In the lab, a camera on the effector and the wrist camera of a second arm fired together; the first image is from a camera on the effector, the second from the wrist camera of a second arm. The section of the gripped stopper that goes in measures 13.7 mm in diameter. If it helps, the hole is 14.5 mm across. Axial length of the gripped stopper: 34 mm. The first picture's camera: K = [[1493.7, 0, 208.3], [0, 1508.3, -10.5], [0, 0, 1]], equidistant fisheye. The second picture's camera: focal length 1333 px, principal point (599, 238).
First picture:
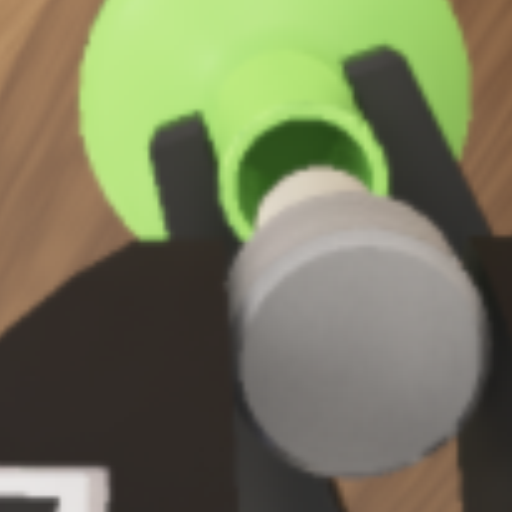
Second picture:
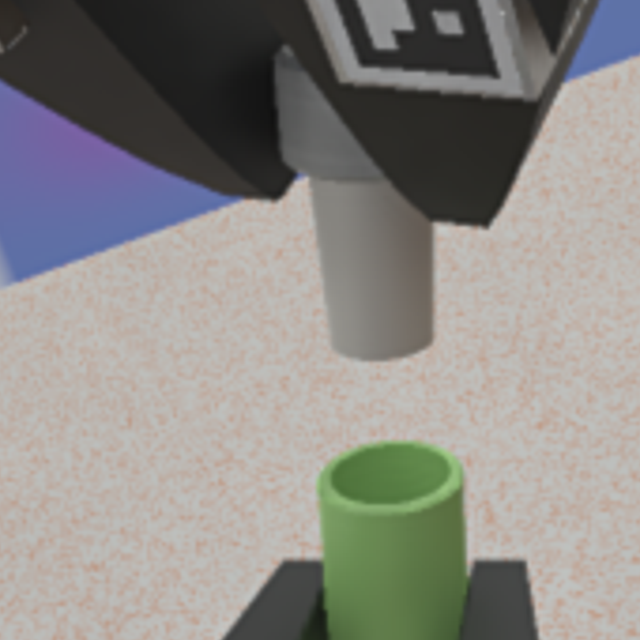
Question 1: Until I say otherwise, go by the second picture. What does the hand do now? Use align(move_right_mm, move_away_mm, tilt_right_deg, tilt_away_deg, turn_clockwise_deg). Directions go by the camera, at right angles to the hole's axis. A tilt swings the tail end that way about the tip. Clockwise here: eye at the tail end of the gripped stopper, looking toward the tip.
align(0.0, 0.0, 0, 0, 0)
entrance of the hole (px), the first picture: (304, 185)
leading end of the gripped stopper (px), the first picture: (319, 231)
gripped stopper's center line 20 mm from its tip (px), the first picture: (341, 299)
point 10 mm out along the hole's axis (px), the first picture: (312, 209)
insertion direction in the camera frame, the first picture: [-0.02, -0.11, 0.99]
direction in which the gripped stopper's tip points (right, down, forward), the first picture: [-0.02, -0.12, 0.99]
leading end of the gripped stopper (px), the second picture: (382, 339)
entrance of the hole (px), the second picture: (390, 473)
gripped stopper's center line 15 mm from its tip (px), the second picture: (375, 216)
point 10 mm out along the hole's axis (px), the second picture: (386, 398)
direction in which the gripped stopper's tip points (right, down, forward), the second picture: [0.00, 0.94, 0.34]
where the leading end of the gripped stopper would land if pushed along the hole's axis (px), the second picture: (390, 473)
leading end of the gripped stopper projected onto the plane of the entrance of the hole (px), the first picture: (304, 185)
